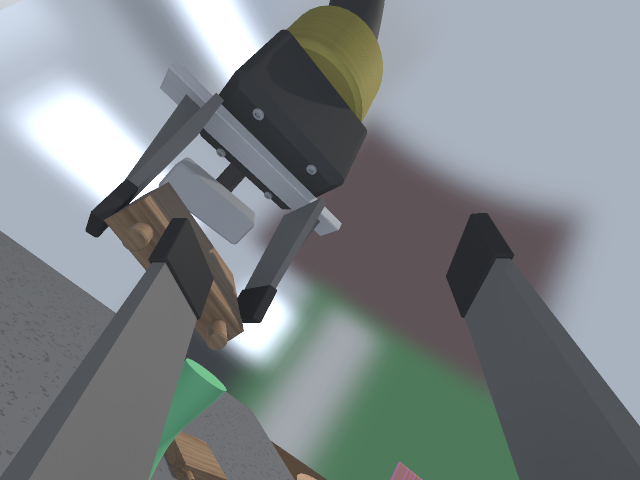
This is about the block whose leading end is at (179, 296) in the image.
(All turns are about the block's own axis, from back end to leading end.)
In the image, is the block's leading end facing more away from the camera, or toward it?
Toward

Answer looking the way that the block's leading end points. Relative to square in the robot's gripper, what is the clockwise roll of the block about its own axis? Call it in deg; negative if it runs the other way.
-19
